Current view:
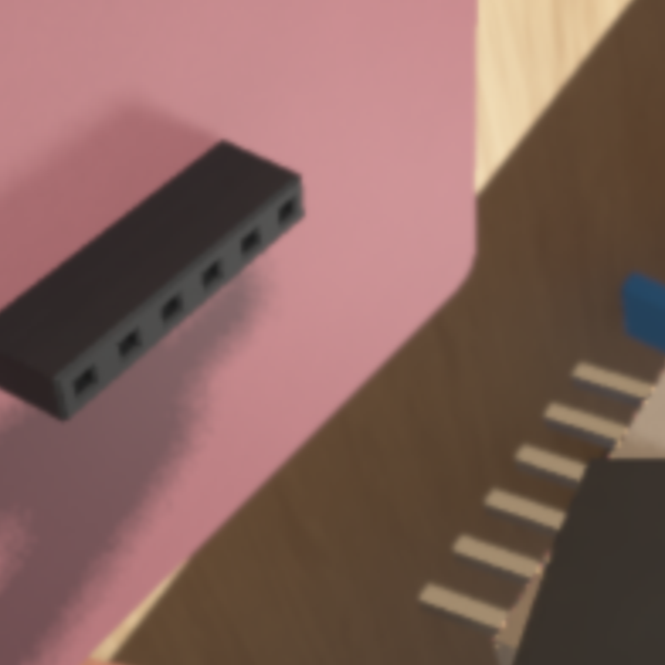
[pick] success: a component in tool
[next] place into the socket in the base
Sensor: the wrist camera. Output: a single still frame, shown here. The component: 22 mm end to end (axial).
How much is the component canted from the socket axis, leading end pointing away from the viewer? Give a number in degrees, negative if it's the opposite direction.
3

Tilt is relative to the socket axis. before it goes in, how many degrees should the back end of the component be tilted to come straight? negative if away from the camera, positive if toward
-3°

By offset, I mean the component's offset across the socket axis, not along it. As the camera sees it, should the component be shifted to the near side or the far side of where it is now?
the near side

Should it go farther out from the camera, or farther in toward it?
Farther in toward the camera, 4 mm.

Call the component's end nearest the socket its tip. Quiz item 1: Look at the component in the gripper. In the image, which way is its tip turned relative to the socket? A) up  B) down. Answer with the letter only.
B

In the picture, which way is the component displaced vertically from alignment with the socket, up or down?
Down

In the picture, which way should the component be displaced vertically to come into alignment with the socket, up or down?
Up

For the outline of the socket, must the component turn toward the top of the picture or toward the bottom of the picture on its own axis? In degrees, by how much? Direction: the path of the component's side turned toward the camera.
up, 4°

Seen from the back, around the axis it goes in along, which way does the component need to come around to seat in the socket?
Clockwise

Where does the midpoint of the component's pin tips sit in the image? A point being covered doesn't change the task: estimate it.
(505, 479)

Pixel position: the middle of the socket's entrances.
(192, 292)

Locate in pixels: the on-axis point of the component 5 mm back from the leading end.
(558, 497)

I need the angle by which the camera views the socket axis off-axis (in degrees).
59°

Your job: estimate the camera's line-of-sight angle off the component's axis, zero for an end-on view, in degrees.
67°

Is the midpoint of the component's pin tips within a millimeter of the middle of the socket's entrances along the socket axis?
no

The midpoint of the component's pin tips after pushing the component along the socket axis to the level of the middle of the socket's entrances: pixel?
(198, 328)

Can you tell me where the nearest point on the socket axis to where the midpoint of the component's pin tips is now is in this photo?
(505, 444)

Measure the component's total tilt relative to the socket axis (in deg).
7°
